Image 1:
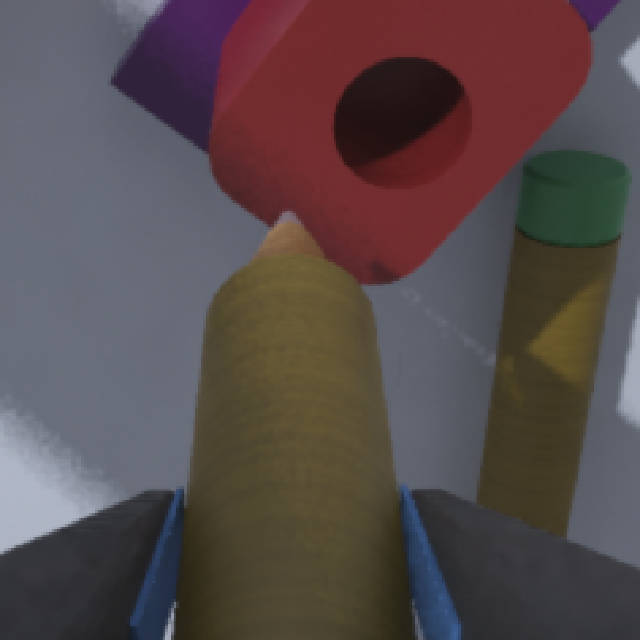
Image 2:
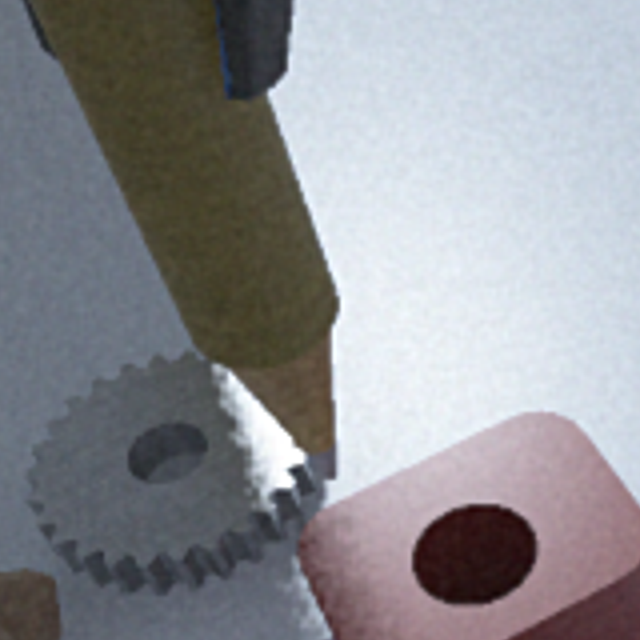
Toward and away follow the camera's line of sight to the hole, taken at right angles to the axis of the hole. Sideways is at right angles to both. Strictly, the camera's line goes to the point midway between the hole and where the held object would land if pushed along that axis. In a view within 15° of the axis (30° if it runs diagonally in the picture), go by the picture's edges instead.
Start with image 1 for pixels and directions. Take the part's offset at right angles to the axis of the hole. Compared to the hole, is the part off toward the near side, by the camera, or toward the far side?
Toward the far side, 3.4 mm.

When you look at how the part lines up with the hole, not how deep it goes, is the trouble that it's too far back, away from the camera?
Yes

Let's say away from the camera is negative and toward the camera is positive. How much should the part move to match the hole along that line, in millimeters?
+3.4 mm

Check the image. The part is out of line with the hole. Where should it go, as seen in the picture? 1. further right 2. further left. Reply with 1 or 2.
1

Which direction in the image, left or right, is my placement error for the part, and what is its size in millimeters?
Left, 16.7 mm
